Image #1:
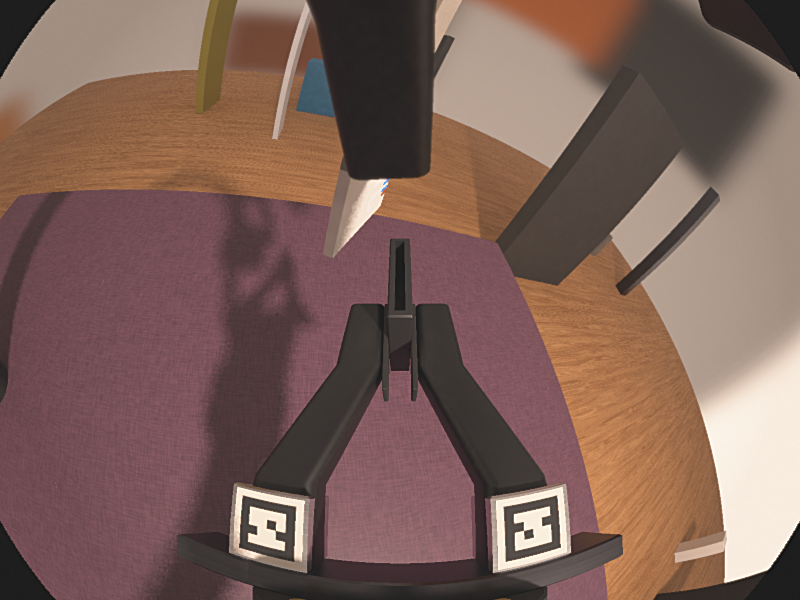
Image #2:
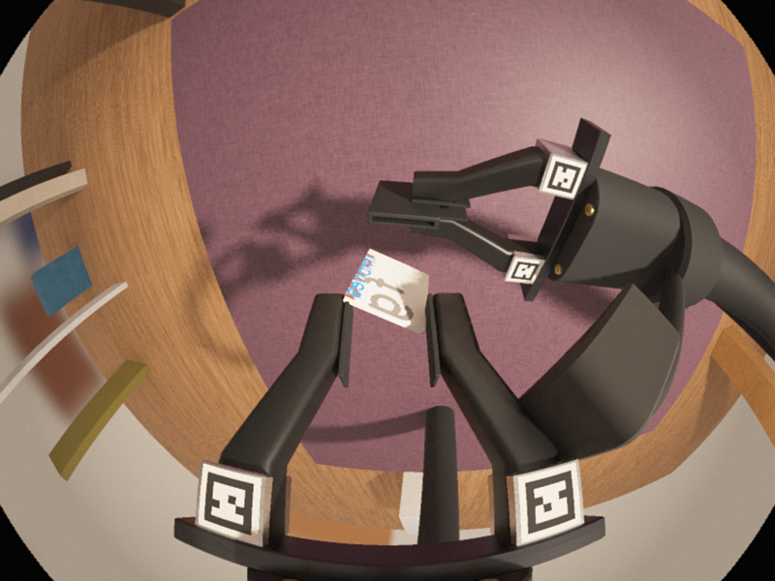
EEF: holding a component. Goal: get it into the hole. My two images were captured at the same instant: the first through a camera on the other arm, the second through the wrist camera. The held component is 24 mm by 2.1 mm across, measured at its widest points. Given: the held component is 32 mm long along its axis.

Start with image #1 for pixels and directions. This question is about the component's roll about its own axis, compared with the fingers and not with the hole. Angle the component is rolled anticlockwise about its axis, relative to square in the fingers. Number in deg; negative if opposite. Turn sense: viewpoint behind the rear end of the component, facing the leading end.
-22
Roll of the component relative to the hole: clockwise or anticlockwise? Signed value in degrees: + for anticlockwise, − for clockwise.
-19
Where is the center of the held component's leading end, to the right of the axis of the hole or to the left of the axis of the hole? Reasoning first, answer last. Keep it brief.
Leading end at [355, 226], hole at [400, 271]
Gap along the axis ≈ 14.0 mm
Pushed straight in, it lands at [361, 272]
Its miss has a component of 38.8 px to the left
Scale that way ≈ 4.02 px/mm
Offset = 38.8 / 4.02 = 9.7 mm
Answer: left
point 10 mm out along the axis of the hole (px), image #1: [400, 240]
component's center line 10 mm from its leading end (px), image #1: [366, 187]
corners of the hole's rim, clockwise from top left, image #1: [395, 241], [404, 241], [405, 310], [394, 310]
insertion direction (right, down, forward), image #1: [0.00, 0.64, 0.77]
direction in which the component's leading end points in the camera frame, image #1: [-0.31, 0.62, 0.72]
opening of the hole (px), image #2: [402, 221]
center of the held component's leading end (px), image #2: [398, 264]
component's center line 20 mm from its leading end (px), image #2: [390, 292]
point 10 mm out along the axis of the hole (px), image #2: [399, 237]
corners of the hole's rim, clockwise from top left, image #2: [371, 216], [434, 221], [434, 226], [371, 221]
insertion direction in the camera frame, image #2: [0.15, -0.76, 0.63]
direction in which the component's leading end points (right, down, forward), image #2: [0.16, -0.52, 0.84]
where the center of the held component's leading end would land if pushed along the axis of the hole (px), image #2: [402, 240]
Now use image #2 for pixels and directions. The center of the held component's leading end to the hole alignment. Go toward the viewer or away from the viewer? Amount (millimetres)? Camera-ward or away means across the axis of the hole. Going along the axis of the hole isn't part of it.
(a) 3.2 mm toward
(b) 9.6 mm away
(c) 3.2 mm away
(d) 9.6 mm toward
d
